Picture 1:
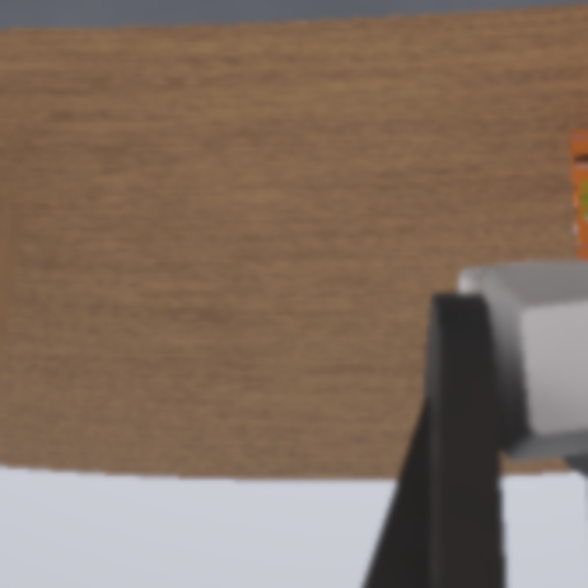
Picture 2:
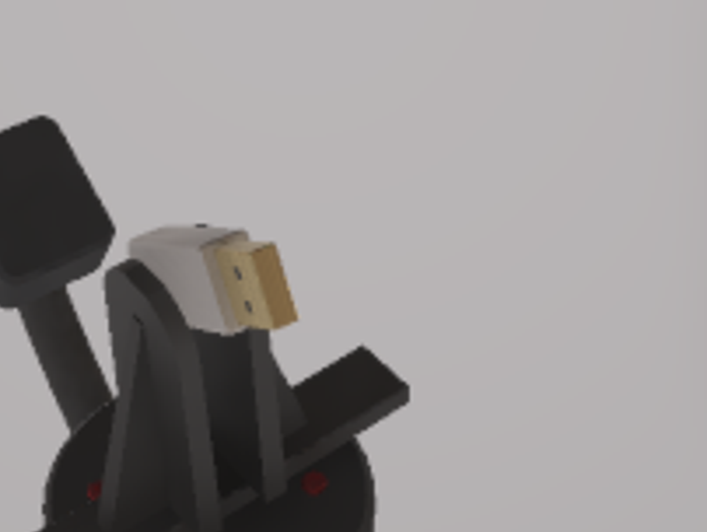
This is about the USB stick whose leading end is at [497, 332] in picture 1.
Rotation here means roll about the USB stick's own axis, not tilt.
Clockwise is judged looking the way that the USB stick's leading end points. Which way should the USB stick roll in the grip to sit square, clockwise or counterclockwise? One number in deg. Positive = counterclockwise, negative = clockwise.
-6

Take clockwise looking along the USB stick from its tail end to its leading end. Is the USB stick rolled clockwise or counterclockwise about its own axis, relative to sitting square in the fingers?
Counterclockwise

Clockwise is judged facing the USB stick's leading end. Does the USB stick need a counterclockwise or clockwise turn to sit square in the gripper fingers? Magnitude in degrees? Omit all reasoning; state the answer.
6 degrees counterclockwise
